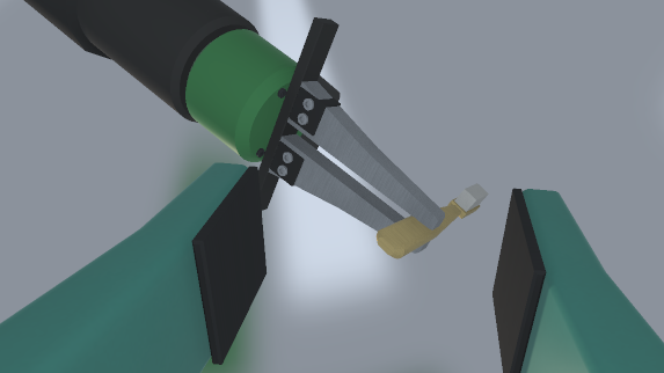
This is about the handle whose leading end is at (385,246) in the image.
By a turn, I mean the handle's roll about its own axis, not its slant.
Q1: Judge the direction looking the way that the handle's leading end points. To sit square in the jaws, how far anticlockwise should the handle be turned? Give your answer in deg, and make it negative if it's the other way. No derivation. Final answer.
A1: -8.2

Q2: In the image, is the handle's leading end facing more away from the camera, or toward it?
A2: Toward
